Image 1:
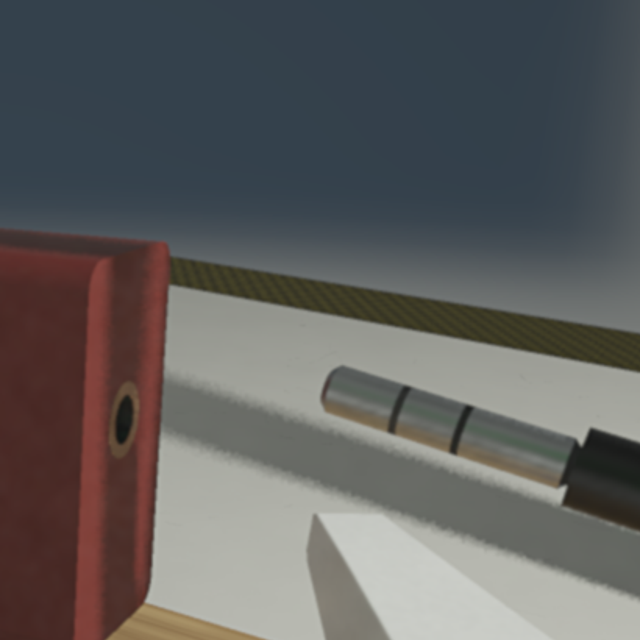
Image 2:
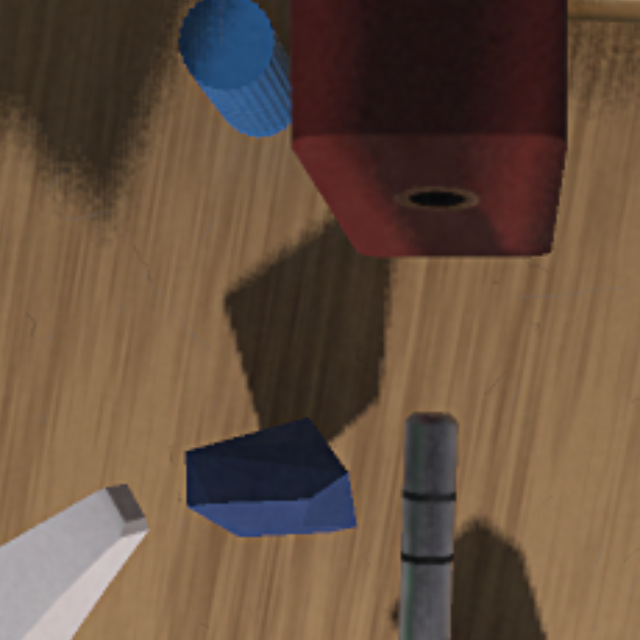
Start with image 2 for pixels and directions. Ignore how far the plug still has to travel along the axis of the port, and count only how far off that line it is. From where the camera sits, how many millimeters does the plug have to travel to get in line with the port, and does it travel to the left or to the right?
1 mm, to the right

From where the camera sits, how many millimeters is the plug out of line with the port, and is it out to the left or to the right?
1 mm, to the left

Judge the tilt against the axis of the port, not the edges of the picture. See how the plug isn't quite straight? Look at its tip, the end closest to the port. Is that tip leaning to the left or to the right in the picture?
Right

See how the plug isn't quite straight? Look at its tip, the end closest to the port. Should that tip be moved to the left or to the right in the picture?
Left

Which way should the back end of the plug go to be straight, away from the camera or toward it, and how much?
Toward the camera, 10 degrees.

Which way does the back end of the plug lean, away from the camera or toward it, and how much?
Away from the camera, 10 degrees.

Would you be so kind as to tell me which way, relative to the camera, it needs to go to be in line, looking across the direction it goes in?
Away from the camera

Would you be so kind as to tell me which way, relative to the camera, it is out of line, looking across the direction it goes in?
Toward the camera
